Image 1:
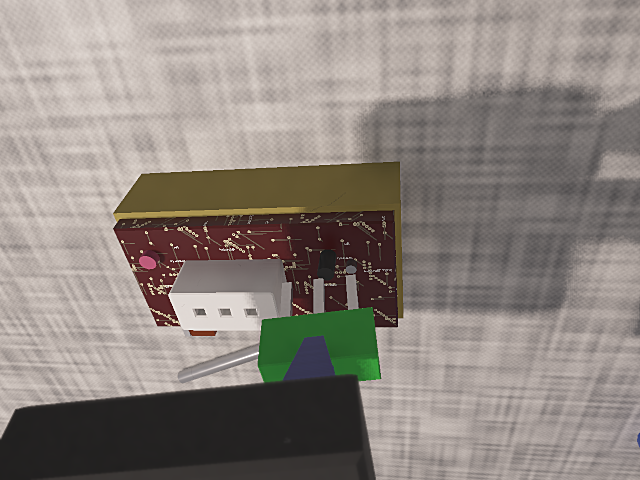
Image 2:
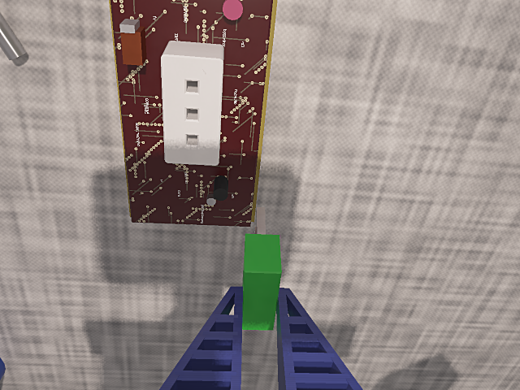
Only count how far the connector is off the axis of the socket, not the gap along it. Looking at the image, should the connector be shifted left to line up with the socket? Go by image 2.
Yes
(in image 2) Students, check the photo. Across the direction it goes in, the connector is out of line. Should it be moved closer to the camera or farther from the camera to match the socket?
Closer
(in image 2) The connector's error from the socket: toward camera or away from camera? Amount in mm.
Away from camera, 32.8 mm.
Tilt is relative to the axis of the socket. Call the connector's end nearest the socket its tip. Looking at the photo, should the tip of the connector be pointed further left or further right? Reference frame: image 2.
It should be pointed further left.
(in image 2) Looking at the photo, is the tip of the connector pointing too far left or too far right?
It's pointing too far right.
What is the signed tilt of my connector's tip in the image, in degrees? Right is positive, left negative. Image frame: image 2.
2.2°
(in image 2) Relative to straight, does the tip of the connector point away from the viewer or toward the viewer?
toward
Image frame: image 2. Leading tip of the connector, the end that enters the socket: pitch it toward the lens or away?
Away
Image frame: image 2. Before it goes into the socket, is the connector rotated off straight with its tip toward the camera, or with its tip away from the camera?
It's rotated with its tip toward the camera.
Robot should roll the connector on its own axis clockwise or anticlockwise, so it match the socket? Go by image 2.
clockwise
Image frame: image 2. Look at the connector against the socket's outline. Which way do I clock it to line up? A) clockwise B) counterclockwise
A
